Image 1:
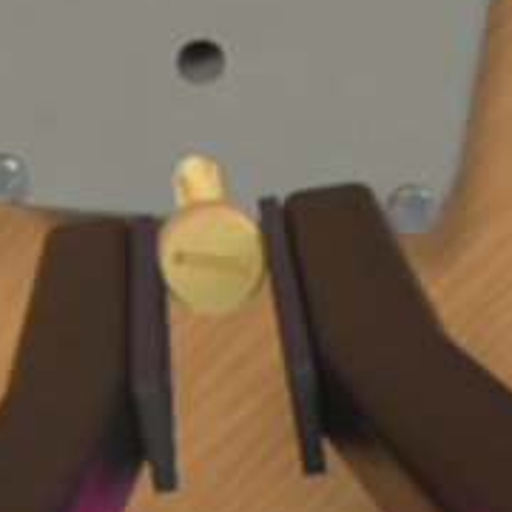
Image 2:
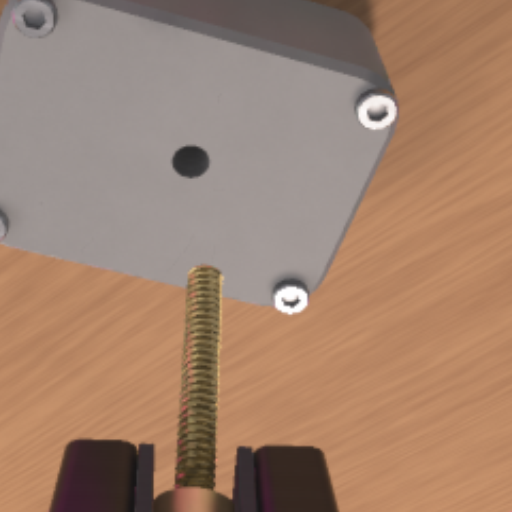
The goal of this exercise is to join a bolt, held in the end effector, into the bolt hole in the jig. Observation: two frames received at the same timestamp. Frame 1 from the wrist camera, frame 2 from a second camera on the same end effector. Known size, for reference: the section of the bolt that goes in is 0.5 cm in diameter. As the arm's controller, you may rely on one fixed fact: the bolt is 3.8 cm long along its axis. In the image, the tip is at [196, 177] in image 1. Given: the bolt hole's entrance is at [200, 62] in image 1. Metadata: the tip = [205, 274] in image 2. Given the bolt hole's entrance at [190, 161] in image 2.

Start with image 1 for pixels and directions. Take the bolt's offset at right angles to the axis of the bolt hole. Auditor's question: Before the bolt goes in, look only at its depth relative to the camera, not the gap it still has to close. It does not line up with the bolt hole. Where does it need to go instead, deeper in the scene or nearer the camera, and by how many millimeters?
Nearer the camera, 1 mm

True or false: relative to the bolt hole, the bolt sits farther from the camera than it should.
True

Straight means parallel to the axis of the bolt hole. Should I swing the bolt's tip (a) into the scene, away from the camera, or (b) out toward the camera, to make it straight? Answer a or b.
b

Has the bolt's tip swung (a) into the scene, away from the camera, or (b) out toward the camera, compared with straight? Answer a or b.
a
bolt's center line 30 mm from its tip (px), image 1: [208, 240]
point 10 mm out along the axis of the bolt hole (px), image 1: [204, 90]
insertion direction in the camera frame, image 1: [0.08, -0.40, 0.91]
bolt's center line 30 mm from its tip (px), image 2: [195, 472]
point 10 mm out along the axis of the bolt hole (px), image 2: [190, 193]
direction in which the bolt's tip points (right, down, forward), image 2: [0.05, -0.74, 0.68]
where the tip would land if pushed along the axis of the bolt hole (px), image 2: [203, 156]
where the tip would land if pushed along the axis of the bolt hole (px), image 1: [186, 72]

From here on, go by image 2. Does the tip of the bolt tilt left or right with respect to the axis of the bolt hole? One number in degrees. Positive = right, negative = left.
3

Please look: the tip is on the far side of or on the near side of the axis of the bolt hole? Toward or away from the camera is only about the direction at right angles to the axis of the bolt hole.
near side
